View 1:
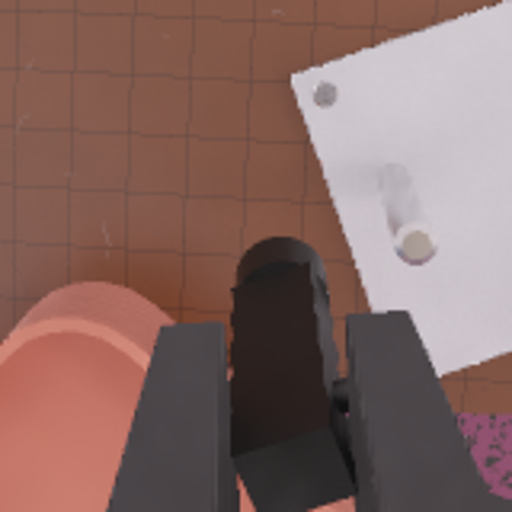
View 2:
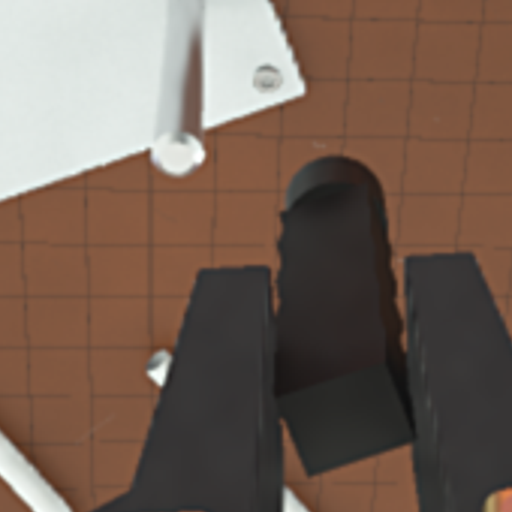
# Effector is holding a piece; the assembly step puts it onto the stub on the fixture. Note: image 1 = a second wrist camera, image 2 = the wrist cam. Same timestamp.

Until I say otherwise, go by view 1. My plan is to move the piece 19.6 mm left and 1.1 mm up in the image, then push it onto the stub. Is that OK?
Not yet. That move goes the wrong way. Swing the piece's back end 3 degrees left and 8 degrees up in the image, pivoting on its leading end. Shift the piece 19.6 mm right and 1.1 mm up in the image. Then slide it straight on.
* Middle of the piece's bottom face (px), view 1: (280,277)
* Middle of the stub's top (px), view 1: (416,245)
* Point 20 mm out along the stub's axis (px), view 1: (428,277)
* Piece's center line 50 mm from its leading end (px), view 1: (294,469)
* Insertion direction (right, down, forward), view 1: [-0.02, -0.18, 0.98]
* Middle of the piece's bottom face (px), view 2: (334,201)
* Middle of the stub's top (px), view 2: (176,158)
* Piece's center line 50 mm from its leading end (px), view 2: (345,411)
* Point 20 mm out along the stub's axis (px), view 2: (171,237)
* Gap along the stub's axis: 15.2 mm
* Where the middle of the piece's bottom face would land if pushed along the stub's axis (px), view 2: (326,145)
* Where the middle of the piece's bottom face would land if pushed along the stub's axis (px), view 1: (284,253)
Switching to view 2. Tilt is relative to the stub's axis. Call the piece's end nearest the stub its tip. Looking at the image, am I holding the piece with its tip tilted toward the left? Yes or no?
No
